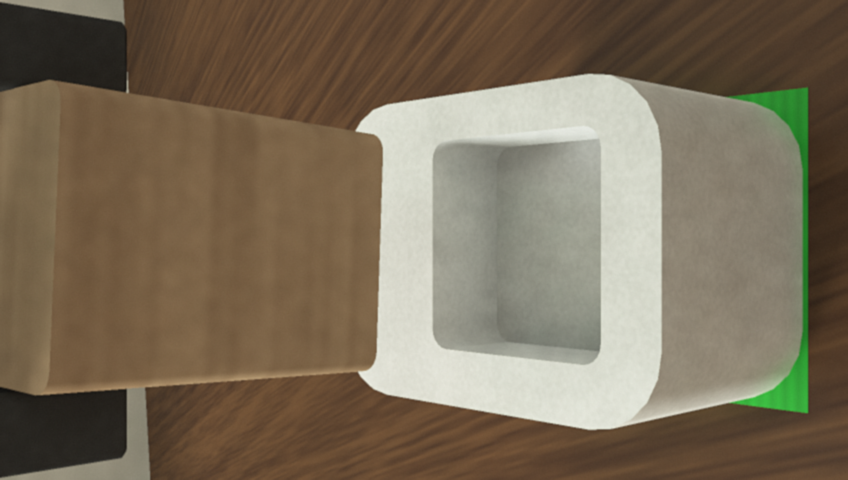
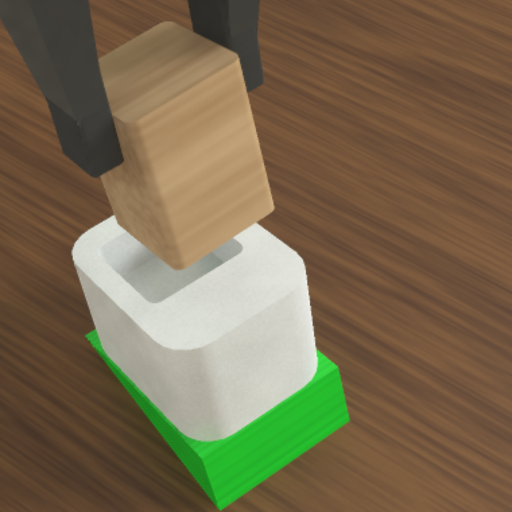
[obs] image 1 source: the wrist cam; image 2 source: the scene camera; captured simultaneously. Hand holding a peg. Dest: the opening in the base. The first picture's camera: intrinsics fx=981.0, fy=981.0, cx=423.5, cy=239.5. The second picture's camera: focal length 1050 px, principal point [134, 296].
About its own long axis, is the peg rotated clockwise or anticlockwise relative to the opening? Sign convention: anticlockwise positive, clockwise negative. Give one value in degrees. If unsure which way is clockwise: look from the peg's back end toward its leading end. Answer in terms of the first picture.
0
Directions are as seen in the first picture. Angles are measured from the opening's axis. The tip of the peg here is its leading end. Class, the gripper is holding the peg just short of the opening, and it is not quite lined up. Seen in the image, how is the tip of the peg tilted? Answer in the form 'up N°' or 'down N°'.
down 2°
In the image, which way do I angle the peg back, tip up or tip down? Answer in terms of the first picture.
Tip up
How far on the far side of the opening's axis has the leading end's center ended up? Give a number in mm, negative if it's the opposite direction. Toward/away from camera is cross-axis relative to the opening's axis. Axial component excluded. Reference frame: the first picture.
18.0
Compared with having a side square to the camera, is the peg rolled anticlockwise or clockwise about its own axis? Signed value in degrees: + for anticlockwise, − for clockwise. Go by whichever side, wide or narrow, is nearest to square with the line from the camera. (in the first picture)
1
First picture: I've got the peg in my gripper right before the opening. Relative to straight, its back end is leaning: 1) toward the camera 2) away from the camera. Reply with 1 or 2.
1
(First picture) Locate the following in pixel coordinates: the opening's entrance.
[509, 245]
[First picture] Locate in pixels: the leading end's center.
[302, 251]
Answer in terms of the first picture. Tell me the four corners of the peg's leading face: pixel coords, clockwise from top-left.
[240, 147], [383, 132], [376, 373], [232, 353]
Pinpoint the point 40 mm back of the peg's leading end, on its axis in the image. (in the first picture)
[20, 238]
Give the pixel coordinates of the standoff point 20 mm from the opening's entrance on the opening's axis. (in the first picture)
[406, 245]
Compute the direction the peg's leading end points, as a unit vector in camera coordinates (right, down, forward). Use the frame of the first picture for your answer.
[0.69, 0.04, 0.72]
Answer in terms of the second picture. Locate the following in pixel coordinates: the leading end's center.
[193, 214]
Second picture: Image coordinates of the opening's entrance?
[168, 249]
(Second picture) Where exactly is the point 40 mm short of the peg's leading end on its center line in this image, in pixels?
[153, 82]
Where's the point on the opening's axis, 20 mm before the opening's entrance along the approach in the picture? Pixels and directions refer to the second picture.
[155, 194]
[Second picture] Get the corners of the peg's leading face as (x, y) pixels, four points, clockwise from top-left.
[113, 220], [207, 161], [278, 207], [178, 273]
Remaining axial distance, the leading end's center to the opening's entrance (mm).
23.1 mm
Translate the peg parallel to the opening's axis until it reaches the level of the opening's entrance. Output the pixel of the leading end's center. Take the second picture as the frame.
[208, 279]
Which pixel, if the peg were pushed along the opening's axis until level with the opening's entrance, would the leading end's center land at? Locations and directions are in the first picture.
[423, 250]
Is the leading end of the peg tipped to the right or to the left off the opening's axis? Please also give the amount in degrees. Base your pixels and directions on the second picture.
right, 4 deg
